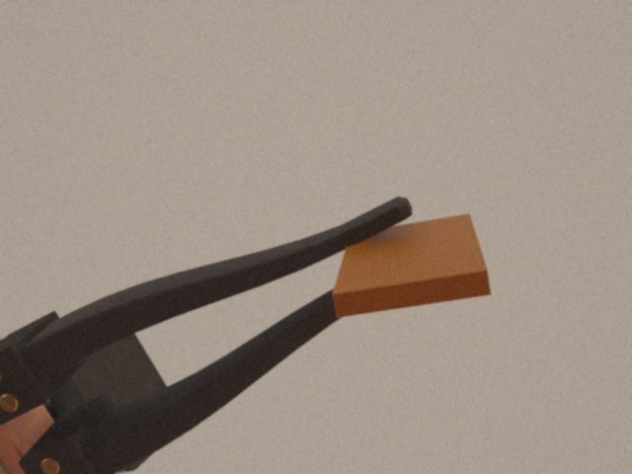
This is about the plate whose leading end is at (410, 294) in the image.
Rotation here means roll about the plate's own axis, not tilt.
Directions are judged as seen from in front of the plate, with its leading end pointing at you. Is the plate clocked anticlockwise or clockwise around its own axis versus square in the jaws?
Clockwise
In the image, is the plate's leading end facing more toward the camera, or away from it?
Toward
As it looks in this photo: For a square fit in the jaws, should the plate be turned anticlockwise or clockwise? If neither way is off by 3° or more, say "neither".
Anticlockwise
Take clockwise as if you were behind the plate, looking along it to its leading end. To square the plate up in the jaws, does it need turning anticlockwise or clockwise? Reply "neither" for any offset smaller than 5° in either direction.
Clockwise
